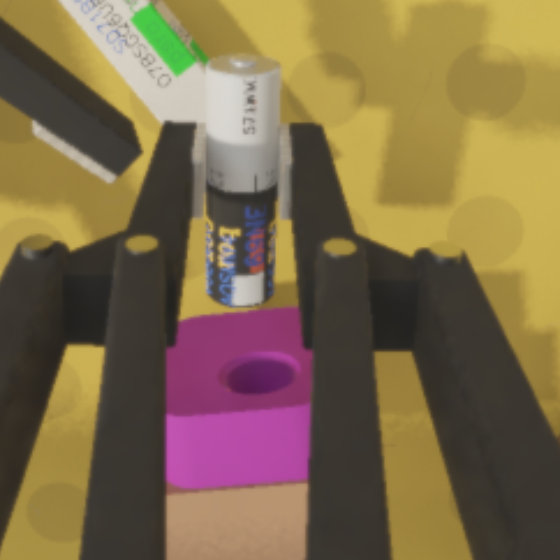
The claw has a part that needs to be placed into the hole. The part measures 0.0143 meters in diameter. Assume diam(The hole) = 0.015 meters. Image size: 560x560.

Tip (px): (240, 290)
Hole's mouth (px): (259, 372)
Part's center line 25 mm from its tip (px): (241, 182)
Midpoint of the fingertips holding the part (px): (242, 149)
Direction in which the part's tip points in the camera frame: [-0.01, 0.93, 0.36]
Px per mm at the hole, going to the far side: 2.4
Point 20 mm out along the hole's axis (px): (248, 285)
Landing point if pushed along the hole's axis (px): (250, 371)
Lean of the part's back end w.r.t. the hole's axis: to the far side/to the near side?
Near side
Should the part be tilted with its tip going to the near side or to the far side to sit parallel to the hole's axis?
Near side
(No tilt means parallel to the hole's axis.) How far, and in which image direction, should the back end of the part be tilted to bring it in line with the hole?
7° to the left
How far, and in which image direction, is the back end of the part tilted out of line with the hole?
7° to the right
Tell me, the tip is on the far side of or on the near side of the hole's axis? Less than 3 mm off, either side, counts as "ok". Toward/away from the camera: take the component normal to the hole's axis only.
ok
